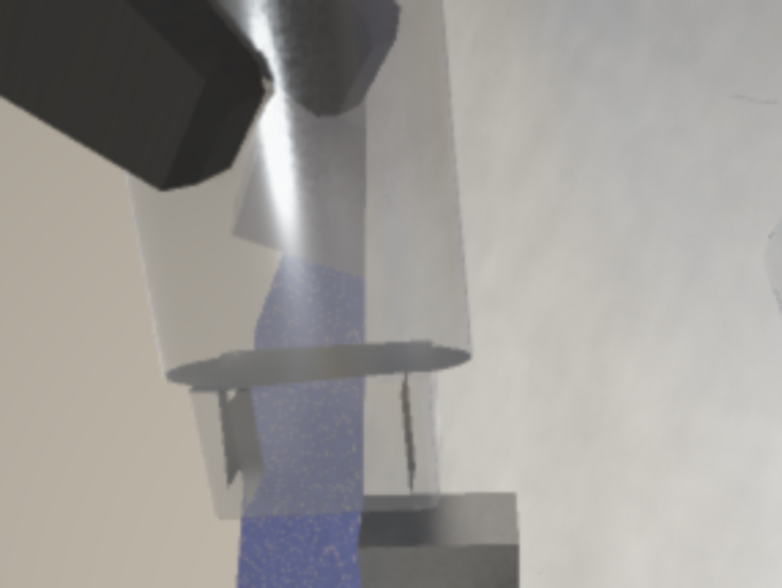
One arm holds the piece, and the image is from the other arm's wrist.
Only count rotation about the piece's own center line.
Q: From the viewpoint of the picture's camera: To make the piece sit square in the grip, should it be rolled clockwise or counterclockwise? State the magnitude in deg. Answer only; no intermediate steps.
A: clockwise, 24.5°

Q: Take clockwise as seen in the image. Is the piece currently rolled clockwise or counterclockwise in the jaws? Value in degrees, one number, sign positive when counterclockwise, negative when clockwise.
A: 24.5

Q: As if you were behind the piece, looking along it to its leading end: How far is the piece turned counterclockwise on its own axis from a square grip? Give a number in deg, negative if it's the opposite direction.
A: 24.5
